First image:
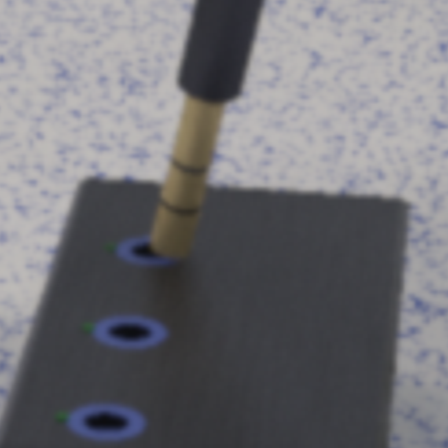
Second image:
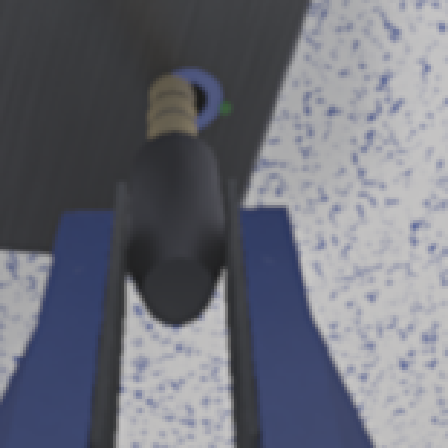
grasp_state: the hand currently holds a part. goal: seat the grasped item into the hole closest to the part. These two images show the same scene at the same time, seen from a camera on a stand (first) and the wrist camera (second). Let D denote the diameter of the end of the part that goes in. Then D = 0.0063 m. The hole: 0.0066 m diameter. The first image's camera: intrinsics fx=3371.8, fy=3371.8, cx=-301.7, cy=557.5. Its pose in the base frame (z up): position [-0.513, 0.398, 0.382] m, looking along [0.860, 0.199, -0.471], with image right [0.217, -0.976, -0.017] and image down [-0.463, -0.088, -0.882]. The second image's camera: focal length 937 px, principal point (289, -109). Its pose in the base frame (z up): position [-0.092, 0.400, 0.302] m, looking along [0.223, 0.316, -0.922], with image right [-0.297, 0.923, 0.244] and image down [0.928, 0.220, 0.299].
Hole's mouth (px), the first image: (151, 251)
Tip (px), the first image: (169, 251)
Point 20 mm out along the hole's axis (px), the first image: (157, 129)
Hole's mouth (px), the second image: (187, 101)
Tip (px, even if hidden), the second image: (171, 93)
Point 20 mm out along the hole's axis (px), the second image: (208, 177)
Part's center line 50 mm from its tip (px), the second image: (176, 250)
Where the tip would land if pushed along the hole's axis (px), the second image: (170, 91)
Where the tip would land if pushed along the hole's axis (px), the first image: (169, 255)
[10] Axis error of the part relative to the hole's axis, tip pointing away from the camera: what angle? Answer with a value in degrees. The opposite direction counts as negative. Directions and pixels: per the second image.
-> 13
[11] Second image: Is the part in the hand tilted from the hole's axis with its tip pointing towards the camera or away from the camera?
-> Away
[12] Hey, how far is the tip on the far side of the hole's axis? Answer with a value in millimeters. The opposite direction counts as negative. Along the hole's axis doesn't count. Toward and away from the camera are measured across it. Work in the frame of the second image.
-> -2
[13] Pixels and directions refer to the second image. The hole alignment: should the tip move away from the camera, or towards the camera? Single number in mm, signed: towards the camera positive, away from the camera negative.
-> -2
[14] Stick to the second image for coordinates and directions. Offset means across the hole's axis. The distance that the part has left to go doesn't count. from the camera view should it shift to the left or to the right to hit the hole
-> to the right
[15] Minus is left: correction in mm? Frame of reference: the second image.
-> 2 mm
